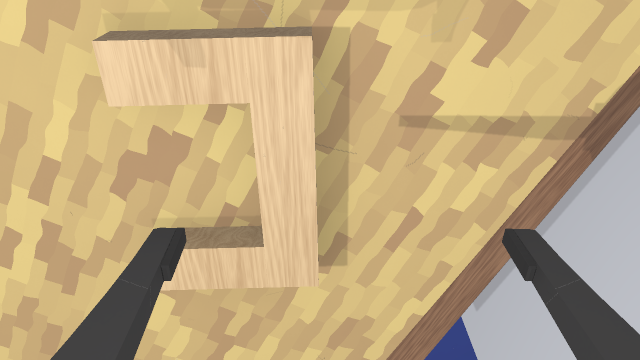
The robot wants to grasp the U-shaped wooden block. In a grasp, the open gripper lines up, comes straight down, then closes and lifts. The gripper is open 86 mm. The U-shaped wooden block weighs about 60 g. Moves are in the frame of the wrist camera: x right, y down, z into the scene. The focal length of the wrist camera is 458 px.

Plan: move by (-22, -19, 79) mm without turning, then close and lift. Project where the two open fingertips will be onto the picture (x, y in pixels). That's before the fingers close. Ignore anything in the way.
(188, 169) and (382, 171)

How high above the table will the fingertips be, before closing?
9 mm

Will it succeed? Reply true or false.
true
